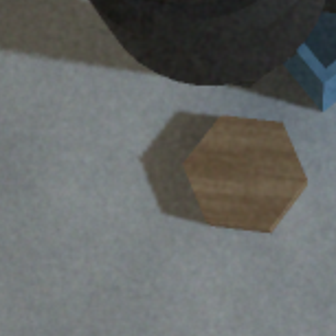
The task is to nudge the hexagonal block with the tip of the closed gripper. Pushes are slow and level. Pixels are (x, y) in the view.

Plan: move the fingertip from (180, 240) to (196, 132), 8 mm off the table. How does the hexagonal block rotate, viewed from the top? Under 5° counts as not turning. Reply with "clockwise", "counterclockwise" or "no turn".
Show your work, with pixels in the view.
In the view, it goes mostly up.
The center of mass is at (246, 175).
The push's line passes left of the center of mass.
Pushing up, left of the center of mass, turns it clockwise.
Answer: clockwise
